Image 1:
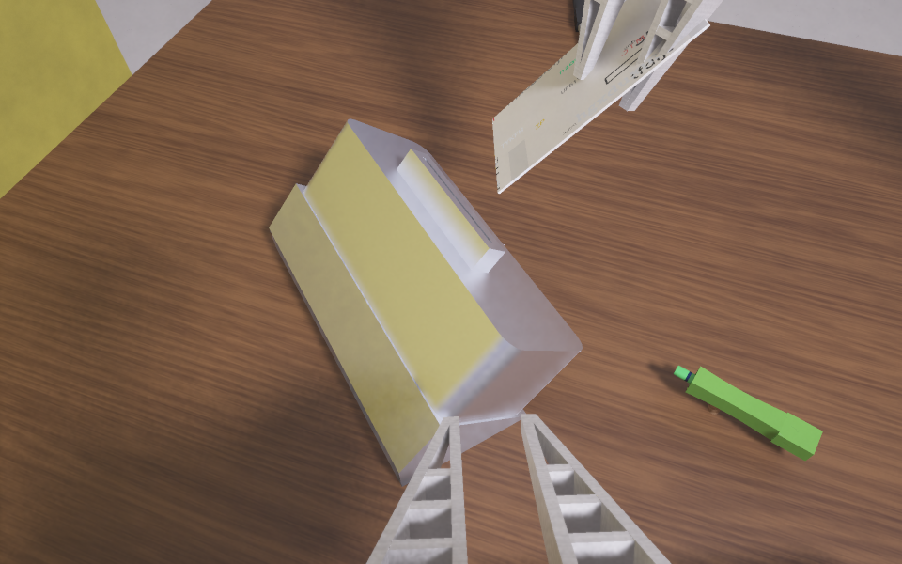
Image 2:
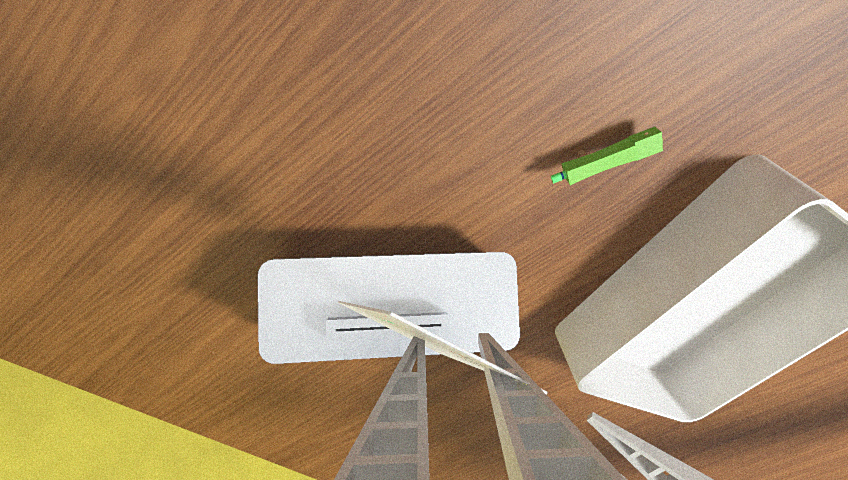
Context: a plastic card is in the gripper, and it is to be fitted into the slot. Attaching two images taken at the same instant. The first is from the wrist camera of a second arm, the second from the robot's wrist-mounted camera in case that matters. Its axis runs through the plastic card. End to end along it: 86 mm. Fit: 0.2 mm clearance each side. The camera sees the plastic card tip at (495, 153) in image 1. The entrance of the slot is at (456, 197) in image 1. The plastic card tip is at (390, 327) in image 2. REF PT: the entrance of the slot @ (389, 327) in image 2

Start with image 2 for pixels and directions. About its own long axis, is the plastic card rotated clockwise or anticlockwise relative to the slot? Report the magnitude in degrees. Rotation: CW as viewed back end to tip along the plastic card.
Clockwise, 29°
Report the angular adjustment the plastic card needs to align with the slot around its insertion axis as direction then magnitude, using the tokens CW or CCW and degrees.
CCW 29
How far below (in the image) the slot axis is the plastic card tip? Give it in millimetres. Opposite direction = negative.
-3.1
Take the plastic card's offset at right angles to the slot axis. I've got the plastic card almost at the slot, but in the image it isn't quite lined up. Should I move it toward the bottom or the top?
bottom
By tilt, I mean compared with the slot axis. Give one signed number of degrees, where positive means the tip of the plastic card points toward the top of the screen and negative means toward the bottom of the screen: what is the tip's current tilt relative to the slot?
-2
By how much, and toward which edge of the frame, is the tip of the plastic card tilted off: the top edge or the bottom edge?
2° toward the bottom edge
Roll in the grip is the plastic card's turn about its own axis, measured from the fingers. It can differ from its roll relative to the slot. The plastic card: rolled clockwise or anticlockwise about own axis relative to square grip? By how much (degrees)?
Clockwise, 29°
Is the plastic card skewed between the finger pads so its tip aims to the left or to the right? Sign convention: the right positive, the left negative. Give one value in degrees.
-20
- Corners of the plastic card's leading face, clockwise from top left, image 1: (492, 120), (493, 122), (498, 192), (497, 190)
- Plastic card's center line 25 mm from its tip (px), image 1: (543, 113)
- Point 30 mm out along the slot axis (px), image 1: (500, 139)
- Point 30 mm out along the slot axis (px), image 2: (390, 336)
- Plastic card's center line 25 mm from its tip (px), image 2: (406, 333)
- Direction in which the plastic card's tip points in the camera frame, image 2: [-0.34, 0.10, 0.93]
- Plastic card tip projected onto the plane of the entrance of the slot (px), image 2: (388, 321)
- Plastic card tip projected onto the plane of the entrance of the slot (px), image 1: (460, 198)
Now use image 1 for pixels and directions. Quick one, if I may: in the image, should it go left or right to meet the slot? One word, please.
left
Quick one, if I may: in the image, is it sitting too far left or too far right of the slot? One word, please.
right
